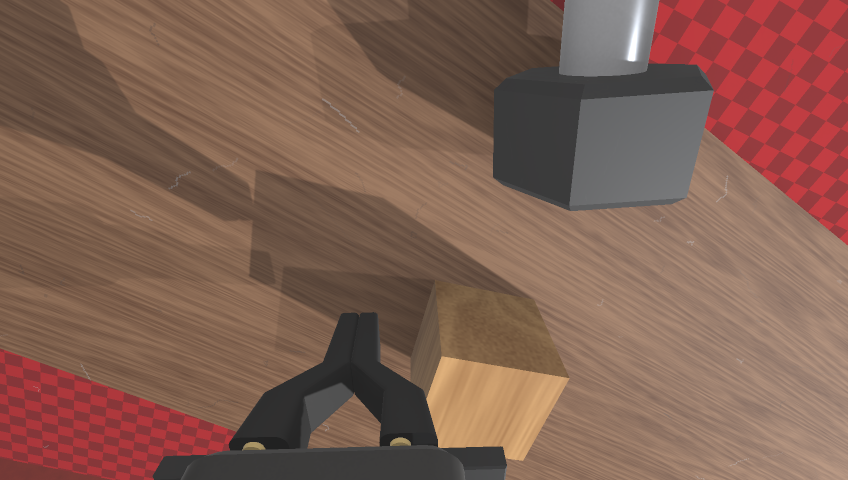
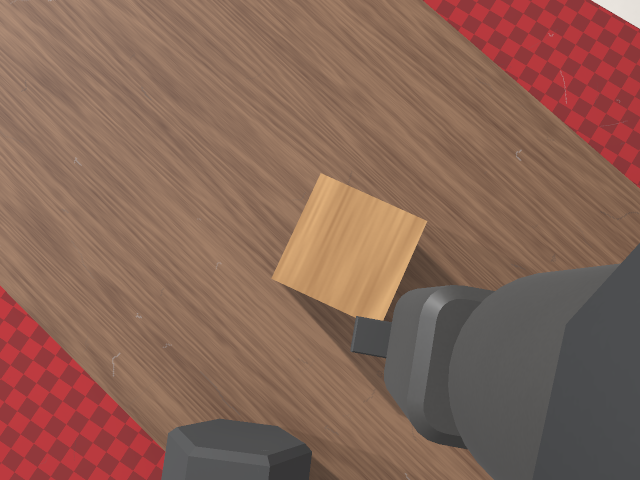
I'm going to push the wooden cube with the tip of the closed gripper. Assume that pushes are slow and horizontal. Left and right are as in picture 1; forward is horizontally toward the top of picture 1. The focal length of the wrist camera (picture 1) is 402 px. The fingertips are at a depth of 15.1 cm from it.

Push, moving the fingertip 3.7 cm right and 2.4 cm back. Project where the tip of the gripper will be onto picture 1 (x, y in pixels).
(456, 375)

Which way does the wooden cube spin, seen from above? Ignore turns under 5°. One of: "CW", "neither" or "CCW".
neither

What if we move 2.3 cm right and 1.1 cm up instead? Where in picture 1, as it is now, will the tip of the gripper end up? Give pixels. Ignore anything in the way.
(423, 349)

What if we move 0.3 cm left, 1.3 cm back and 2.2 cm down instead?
(362, 320)

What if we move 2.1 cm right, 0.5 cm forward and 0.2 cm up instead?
(415, 323)

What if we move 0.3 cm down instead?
(361, 324)

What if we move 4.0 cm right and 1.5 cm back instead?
(466, 358)

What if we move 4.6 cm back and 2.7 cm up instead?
(361, 477)

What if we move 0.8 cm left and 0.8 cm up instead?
(335, 345)
